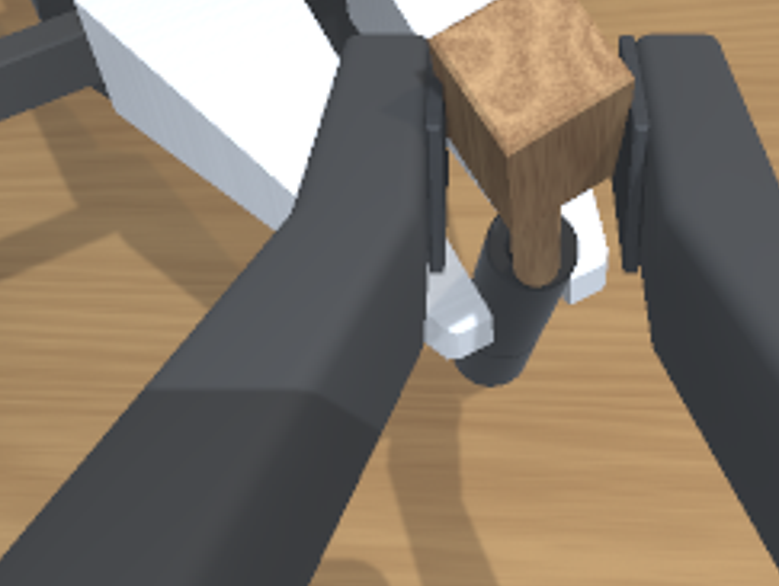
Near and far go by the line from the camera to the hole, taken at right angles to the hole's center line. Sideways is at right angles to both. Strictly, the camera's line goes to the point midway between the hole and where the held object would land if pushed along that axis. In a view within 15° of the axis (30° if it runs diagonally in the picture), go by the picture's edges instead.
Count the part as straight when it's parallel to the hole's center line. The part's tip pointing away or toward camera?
away

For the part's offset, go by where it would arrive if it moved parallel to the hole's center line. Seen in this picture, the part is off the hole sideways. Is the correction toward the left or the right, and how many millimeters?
Toward the left, 1.4 mm

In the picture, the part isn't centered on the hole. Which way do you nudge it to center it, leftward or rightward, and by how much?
Leftward, 1.4 mm

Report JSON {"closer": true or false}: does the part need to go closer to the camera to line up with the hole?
{"closer": false}

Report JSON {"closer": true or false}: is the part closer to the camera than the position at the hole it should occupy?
{"closer": true}

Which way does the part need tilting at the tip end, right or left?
Left
